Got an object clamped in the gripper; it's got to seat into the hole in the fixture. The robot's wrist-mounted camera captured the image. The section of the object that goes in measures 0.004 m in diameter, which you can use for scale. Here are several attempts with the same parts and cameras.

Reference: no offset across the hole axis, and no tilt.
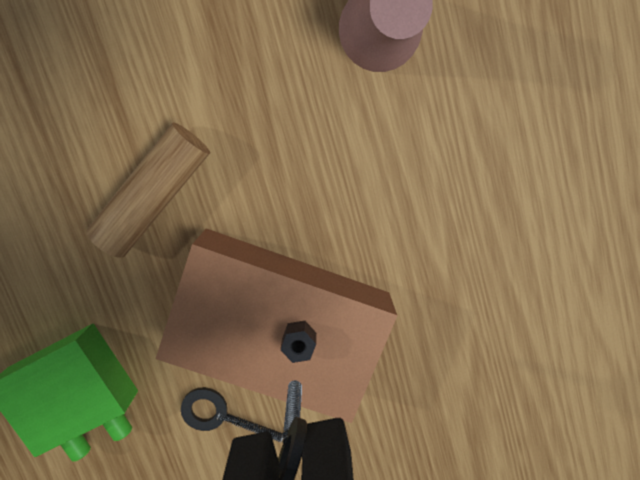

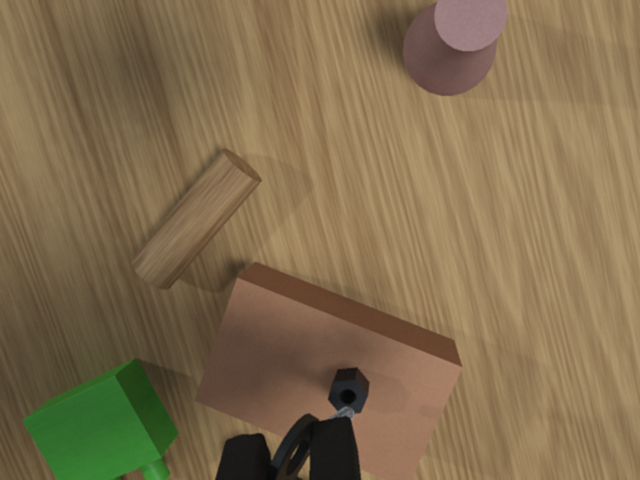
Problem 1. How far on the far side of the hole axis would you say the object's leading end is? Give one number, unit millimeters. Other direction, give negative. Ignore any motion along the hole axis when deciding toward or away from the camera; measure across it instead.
1.2
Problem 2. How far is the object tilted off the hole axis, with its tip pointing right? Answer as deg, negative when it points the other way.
18.4

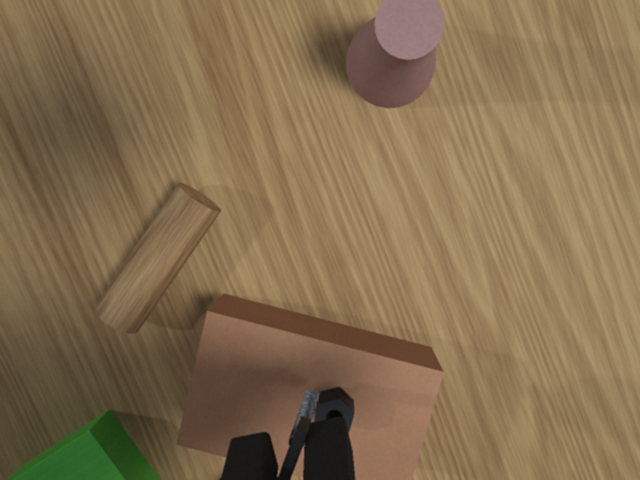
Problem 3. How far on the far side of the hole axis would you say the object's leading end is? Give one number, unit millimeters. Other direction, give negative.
-6.6
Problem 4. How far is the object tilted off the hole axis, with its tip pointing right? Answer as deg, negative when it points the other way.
4.7

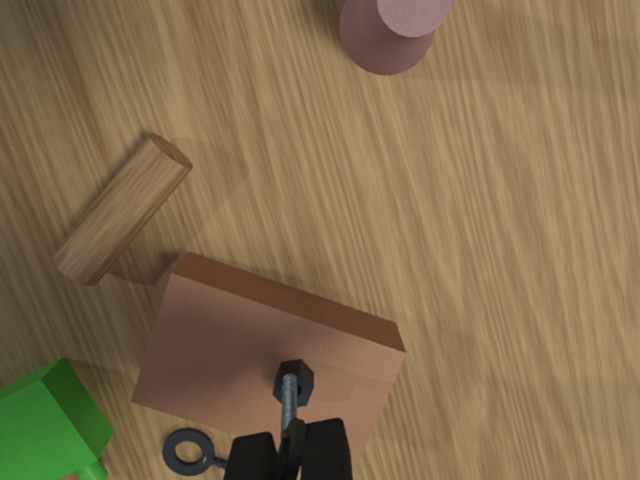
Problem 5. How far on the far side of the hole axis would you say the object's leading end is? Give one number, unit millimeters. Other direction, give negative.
-3.8
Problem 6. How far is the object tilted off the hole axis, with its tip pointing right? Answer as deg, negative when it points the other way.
-2.4

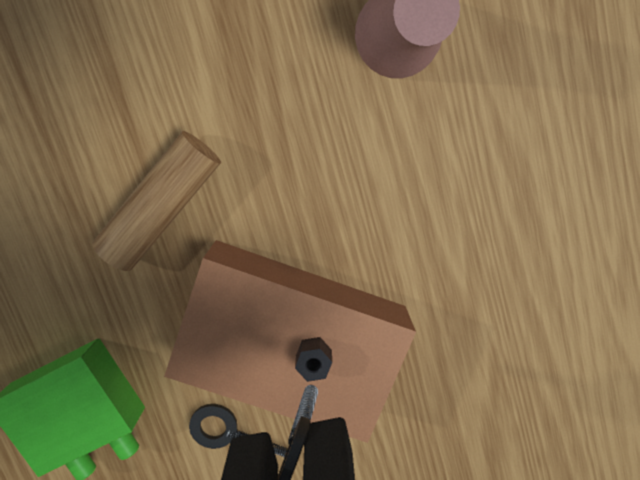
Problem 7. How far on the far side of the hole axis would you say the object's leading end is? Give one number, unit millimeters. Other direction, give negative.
-1.1
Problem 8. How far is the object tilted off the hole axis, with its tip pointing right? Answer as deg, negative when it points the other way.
7.0

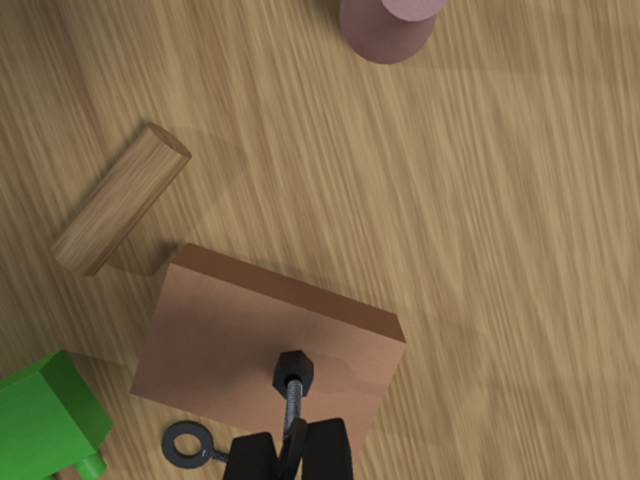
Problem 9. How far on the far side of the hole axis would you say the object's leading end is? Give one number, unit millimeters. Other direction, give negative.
1.1
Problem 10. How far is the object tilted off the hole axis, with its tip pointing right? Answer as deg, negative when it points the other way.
0.0
